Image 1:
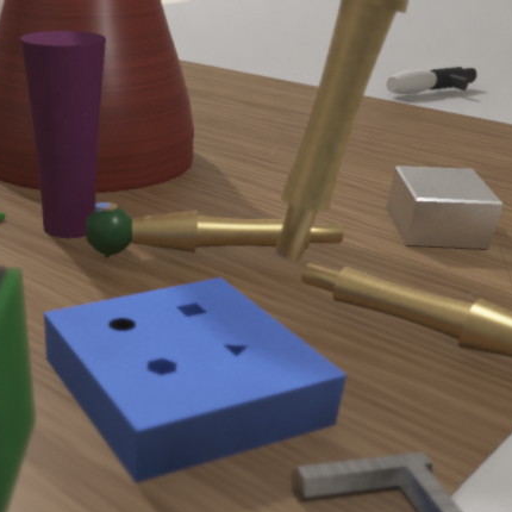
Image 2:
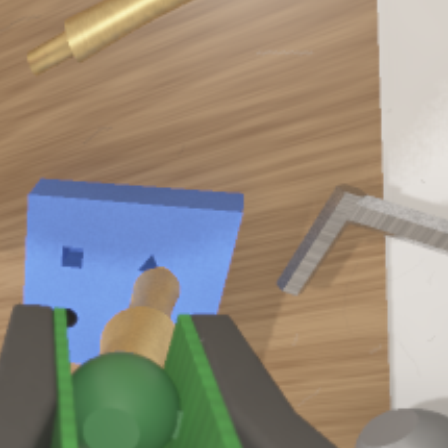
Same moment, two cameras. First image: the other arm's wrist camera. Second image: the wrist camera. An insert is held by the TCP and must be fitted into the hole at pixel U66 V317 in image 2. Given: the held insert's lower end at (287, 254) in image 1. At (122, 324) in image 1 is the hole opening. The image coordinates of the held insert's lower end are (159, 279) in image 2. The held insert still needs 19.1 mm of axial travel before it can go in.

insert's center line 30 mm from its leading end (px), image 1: (348, 67)
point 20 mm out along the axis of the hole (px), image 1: (123, 227)
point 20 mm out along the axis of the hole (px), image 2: (46, 360)
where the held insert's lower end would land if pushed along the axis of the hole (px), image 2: (170, 240)
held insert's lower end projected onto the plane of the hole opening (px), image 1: (273, 350)

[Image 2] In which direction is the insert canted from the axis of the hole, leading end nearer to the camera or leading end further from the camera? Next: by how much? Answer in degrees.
further, 11.3°

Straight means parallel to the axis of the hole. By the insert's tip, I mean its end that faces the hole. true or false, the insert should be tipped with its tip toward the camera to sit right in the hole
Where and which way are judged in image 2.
true

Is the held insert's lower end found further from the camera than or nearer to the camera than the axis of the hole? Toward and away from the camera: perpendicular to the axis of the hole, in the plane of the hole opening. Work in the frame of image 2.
nearer

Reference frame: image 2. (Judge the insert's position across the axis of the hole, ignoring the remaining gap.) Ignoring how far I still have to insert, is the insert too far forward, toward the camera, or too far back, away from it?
It's too far forward.
